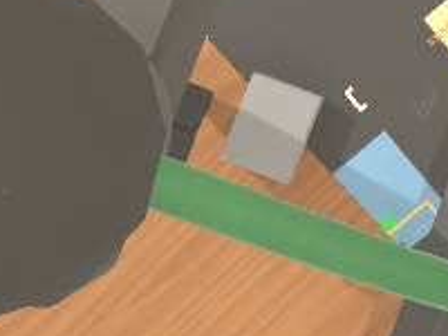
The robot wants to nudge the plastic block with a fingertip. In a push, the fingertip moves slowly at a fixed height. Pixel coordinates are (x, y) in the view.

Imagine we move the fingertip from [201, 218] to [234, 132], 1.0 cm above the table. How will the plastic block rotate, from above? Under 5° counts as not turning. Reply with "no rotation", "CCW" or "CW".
CW
